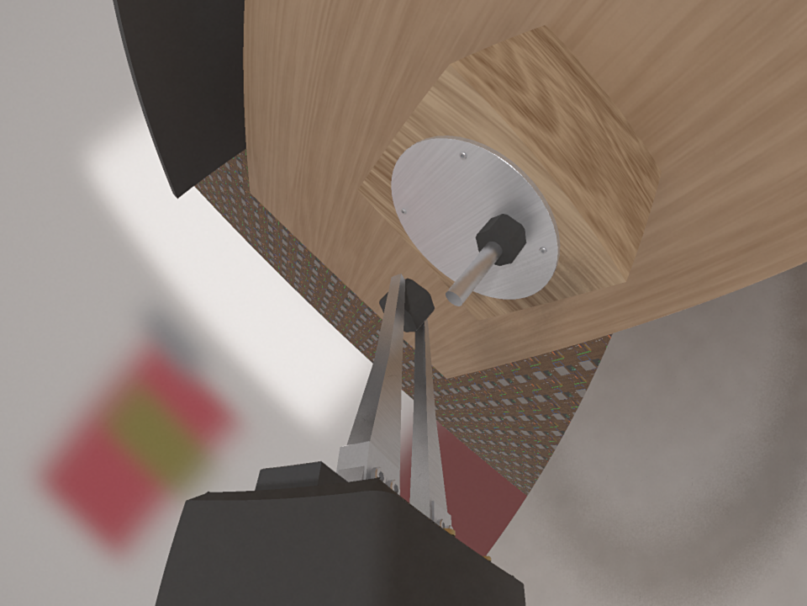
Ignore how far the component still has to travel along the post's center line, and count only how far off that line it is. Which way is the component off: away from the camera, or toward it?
away

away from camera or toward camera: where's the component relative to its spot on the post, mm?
away from camera, 19.0 mm

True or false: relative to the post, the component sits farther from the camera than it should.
True

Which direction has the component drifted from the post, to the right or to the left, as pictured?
It has drifted to the left.

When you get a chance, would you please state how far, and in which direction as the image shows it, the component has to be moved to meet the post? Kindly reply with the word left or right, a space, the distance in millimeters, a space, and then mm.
right 14.1 mm
